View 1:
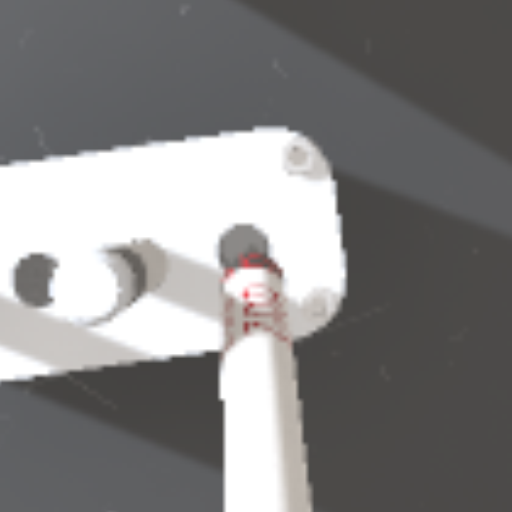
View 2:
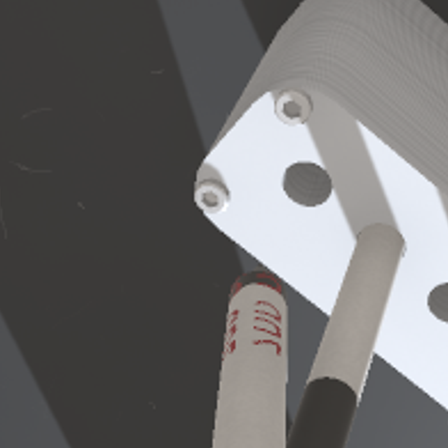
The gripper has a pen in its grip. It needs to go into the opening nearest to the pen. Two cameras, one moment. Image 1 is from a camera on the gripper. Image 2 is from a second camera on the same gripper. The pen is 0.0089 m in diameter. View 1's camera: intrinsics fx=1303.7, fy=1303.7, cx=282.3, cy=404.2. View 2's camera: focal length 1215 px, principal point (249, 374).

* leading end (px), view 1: (251, 248)
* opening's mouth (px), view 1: (243, 251)
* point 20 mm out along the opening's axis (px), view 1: (243, 254)
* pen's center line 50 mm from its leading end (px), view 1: (260, 397)
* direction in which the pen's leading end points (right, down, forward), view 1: [-0.04, -0.46, 0.89]
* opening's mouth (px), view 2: (307, 184)
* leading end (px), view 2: (260, 266)
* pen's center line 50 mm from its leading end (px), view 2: (251, 404)
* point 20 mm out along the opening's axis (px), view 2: (280, 244)
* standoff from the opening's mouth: 27.5 mm
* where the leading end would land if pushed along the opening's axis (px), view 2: (298, 182)
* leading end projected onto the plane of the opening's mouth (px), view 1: (251, 244)
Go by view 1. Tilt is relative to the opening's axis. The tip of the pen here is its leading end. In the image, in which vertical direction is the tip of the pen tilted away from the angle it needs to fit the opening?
Up
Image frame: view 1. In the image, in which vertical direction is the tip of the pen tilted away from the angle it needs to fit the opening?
Up
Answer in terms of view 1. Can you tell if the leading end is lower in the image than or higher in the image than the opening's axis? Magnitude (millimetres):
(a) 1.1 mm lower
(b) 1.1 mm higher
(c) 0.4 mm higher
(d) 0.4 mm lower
b
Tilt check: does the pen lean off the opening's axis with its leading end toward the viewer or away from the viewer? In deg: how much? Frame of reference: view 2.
away, 18°
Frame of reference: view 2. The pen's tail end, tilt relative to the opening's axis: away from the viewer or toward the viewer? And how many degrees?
toward, 18°
